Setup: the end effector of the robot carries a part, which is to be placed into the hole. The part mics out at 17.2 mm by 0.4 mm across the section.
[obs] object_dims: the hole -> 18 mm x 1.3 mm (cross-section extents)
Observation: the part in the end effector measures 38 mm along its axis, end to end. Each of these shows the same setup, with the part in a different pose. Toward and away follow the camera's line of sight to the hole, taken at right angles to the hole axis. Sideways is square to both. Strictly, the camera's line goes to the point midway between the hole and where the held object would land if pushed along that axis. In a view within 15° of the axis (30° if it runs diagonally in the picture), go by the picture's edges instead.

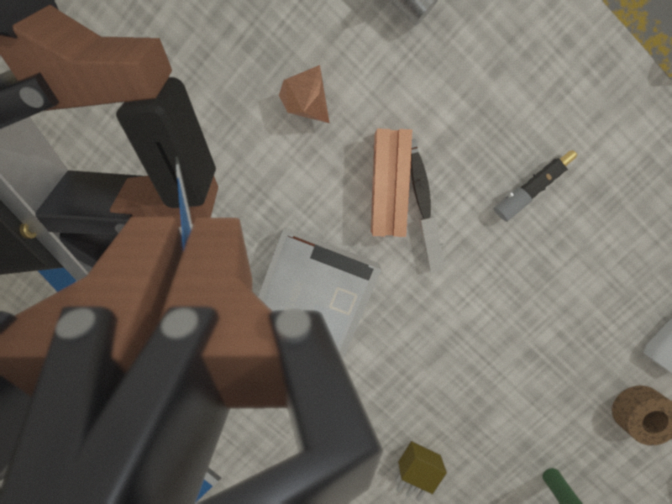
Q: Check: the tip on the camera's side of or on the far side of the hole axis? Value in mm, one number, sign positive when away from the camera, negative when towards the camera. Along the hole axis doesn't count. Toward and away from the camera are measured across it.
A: -3.2

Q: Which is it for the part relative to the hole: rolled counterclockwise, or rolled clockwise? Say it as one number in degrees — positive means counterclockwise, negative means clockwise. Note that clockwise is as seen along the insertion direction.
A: -11

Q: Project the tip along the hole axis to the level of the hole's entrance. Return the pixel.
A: (190, 171)

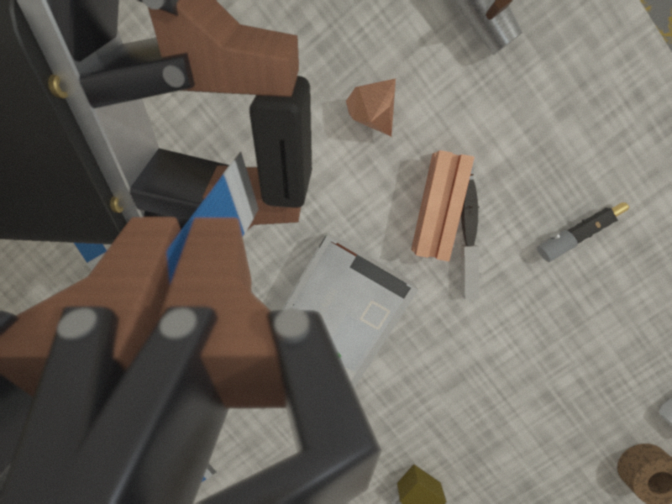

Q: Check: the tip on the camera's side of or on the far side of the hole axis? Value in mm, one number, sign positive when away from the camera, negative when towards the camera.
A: 3.4

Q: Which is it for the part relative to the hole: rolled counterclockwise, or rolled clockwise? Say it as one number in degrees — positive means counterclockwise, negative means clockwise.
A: 7

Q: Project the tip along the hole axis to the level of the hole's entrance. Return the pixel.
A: (254, 171)

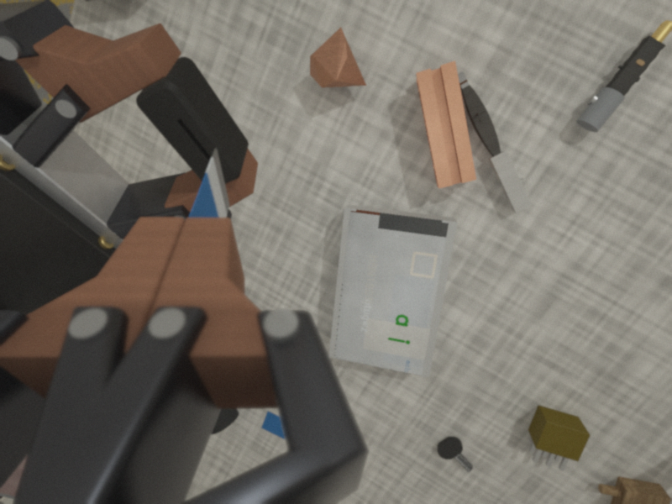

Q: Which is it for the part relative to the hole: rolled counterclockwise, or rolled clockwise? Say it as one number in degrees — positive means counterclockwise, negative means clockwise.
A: -26

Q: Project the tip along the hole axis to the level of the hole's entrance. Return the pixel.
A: (230, 153)

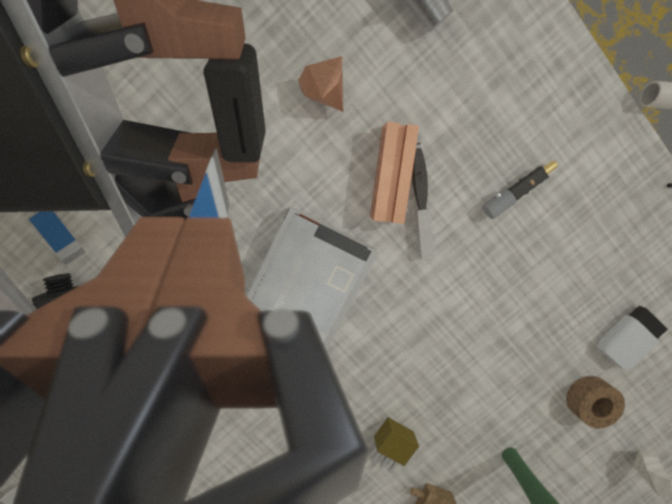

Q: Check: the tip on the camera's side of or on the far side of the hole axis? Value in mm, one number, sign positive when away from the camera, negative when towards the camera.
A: 0.0

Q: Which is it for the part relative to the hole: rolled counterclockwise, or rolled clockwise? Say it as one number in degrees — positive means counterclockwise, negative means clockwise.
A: 0

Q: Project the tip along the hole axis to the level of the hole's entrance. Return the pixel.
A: (239, 128)

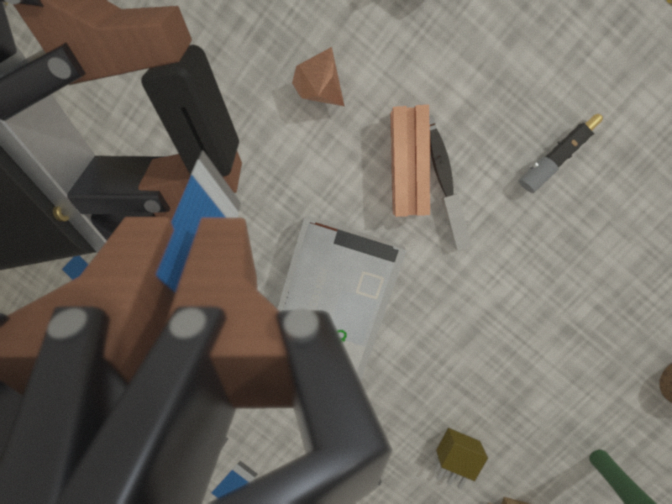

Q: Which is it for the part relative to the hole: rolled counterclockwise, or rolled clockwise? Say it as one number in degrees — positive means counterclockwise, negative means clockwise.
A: 11

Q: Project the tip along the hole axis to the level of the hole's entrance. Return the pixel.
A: (229, 154)

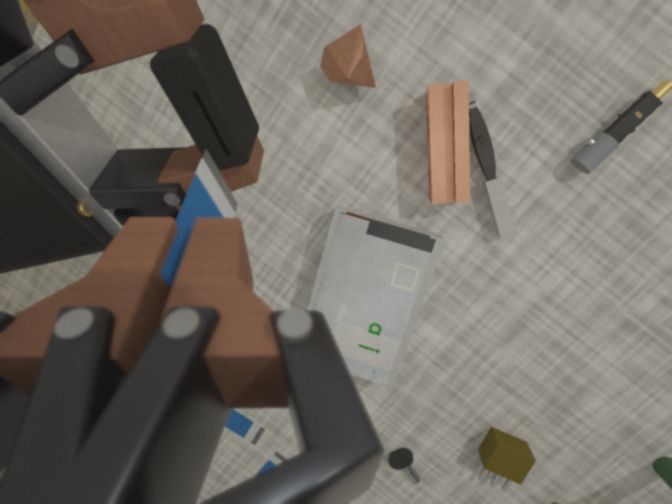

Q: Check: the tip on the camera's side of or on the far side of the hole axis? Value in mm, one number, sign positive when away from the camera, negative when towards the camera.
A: 6.9

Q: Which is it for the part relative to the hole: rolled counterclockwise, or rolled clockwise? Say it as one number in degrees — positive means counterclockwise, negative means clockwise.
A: 0

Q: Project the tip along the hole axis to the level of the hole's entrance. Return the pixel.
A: (229, 160)

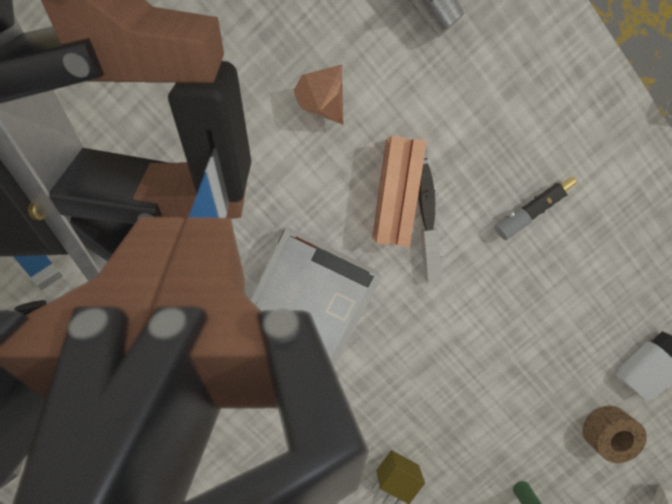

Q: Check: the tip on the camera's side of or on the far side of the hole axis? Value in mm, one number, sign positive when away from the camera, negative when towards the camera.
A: 3.0

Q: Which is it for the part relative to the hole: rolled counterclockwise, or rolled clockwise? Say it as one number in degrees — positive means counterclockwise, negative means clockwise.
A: 0

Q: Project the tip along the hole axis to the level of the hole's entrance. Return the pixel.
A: (222, 177)

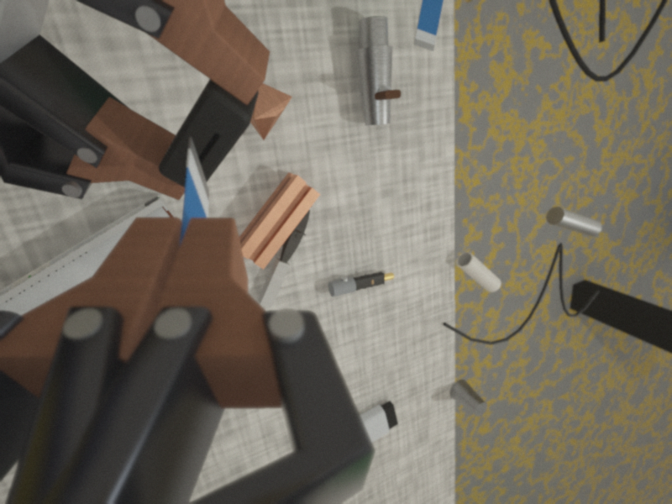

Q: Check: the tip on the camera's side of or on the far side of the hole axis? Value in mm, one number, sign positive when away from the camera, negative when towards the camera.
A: -3.3

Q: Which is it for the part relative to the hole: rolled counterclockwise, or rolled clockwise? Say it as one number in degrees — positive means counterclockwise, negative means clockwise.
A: 40

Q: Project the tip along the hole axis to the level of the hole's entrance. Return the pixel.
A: (206, 149)
